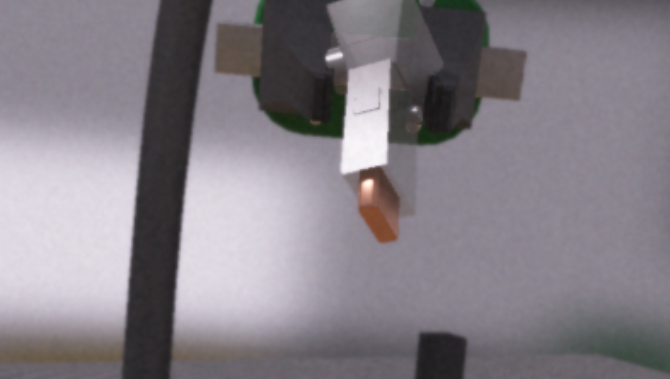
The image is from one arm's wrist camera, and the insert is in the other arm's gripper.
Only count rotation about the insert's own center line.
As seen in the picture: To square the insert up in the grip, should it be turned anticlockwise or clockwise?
clockwise
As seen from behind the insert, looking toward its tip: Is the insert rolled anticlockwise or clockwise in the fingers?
clockwise
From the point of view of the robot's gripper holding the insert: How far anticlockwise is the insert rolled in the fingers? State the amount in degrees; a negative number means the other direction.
-27
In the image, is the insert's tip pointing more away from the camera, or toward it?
toward
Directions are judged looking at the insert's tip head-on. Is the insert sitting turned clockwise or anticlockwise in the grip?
anticlockwise
